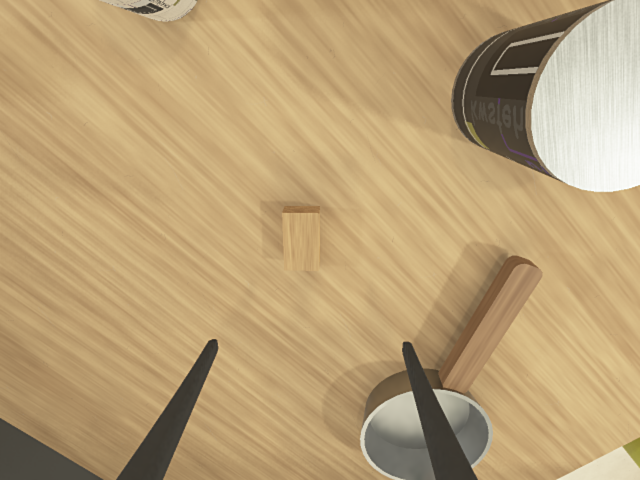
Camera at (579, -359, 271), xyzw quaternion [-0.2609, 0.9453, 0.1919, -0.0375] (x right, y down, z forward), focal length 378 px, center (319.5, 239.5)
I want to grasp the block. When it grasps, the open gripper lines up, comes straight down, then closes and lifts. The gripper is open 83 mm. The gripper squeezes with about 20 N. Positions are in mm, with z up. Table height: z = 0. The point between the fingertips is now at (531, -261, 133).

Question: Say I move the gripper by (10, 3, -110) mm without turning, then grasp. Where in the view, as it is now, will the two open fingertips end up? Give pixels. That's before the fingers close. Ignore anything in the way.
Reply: (245, 243) and (361, 243)

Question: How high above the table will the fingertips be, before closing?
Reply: 22 mm

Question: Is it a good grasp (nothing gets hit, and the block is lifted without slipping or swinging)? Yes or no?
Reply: No

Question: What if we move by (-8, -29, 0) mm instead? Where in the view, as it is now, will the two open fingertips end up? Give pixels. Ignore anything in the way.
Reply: (263, 306) and (458, 308)

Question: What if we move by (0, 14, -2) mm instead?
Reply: (207, 361) and (383, 364)

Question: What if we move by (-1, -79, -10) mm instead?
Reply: (308, 195) and (515, 195)

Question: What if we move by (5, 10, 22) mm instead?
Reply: (181, 391) and (386, 395)
